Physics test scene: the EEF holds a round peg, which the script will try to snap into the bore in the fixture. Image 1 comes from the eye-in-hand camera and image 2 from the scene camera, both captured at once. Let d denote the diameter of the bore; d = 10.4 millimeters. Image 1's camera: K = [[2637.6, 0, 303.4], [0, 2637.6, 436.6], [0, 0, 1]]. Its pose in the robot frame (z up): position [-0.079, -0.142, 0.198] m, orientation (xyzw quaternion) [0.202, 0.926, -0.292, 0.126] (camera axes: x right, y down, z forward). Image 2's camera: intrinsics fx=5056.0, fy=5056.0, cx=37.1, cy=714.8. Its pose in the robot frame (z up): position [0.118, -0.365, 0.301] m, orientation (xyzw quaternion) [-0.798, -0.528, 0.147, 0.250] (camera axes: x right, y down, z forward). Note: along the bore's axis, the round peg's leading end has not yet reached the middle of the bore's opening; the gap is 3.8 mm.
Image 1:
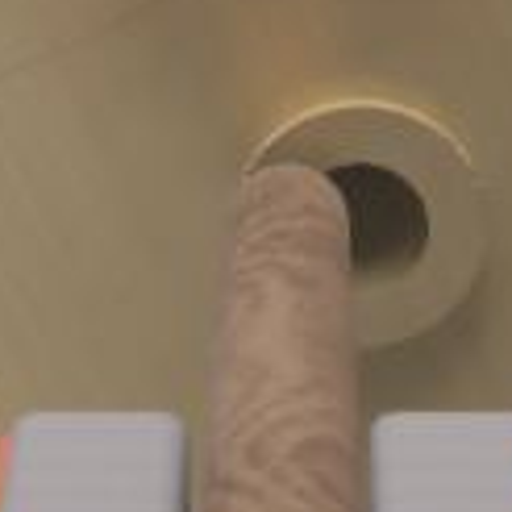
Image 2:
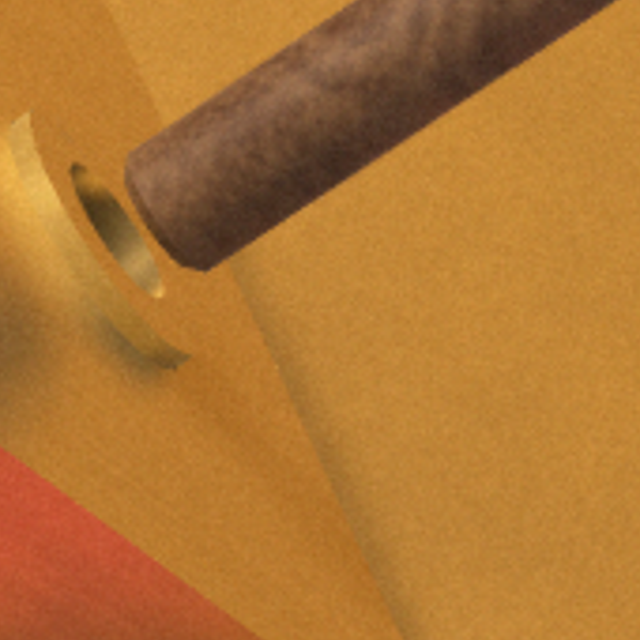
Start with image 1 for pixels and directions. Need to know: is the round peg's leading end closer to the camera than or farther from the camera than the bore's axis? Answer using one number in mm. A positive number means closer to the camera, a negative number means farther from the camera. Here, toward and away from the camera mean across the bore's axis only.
2

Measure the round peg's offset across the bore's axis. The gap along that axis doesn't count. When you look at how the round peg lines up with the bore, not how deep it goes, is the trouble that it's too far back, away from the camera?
No

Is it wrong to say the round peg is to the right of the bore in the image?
Yes

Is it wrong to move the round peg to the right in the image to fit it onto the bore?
No
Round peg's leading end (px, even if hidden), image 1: (287, 219)
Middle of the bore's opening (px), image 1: (360, 229)
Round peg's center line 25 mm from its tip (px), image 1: (285, 338)
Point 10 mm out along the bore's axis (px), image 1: (362, 272)
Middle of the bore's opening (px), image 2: (117, 230)
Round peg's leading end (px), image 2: (156, 220)
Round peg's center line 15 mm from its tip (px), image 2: (351, 89)
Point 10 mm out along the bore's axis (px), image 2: (243, 145)
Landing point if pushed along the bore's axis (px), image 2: (107, 252)
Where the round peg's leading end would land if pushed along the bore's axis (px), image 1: (287, 203)

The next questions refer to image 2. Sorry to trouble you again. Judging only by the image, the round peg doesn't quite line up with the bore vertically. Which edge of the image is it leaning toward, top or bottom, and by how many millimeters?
Bottom, 1 mm
